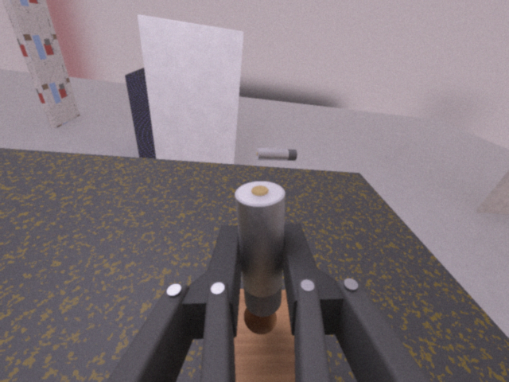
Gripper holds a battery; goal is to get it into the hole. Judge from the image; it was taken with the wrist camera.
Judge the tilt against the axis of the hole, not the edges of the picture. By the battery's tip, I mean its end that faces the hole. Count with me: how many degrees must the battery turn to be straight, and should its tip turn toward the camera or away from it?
2.2 degrees, away from the camera.

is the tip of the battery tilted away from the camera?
no

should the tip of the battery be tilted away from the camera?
yes

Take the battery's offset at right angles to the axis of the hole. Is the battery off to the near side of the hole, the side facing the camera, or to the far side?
near

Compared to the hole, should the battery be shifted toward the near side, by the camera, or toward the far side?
Toward the far side, 3.9 mm.

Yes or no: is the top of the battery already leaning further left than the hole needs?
yes

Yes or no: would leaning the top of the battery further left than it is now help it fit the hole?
no

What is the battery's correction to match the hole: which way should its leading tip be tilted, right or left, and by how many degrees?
Left, 9.6 degrees
